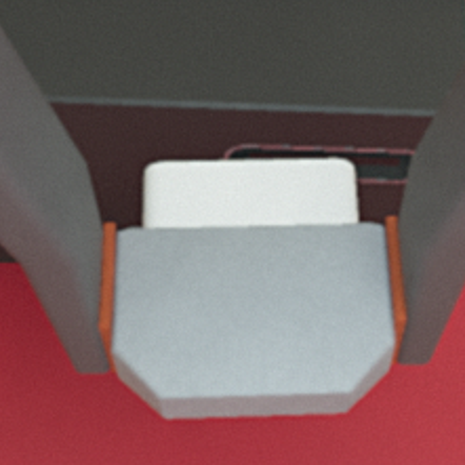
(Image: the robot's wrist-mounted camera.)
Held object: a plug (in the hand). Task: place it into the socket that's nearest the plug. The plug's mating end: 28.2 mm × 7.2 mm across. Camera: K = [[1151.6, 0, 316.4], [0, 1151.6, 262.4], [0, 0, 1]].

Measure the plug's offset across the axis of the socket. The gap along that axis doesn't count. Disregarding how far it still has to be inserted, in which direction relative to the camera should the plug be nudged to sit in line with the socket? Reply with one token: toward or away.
away
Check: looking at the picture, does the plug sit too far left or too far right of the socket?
Too far left
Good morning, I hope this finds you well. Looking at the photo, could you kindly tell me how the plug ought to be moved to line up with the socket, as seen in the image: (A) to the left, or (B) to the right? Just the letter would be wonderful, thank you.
B
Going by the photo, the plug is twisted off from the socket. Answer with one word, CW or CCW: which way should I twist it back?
CW
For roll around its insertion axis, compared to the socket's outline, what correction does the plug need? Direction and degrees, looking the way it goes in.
Clockwise 3°
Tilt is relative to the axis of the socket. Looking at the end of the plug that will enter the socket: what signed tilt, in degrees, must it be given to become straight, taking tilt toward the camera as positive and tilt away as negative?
2°
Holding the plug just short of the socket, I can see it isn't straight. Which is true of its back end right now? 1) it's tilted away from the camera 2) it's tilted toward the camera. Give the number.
2
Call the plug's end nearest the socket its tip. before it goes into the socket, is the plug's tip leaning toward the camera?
no
